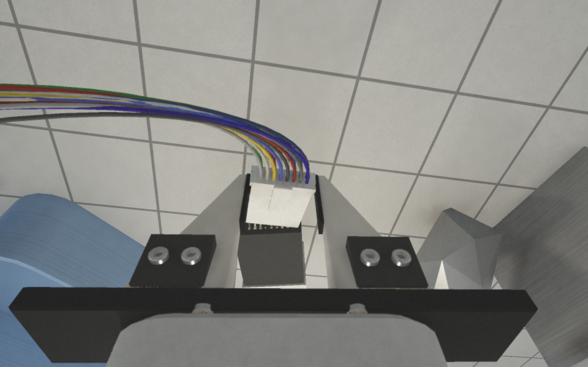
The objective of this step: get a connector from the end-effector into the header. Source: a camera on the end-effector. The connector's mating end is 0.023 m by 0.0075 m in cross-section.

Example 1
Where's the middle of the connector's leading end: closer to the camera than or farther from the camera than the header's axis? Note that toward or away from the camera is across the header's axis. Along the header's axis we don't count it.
Closer

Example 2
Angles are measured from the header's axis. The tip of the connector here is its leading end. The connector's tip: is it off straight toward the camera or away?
Away, by 18°.

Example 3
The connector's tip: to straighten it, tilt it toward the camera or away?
Toward, by 18°.

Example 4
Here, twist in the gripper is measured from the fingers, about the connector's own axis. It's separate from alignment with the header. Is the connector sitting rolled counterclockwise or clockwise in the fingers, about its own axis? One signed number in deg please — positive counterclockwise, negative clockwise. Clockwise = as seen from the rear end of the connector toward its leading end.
-1

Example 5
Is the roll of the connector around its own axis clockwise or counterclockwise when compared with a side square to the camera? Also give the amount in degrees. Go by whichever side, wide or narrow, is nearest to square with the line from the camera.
Counterclockwise, 11°

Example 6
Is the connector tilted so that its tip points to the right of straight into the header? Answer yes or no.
no

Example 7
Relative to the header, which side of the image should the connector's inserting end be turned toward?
Right
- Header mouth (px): x=268, y=222
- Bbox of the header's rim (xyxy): [241, 215, 294, 229]
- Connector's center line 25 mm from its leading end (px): x=281, y=185
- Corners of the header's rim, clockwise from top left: x=243, y=217, x=293, y=215, x=294, y=227, x=241, y=229
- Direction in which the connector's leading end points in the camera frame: [-0.19, 0.59, 0.79]
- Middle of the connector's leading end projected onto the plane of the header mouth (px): x=273, y=223
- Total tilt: 21°
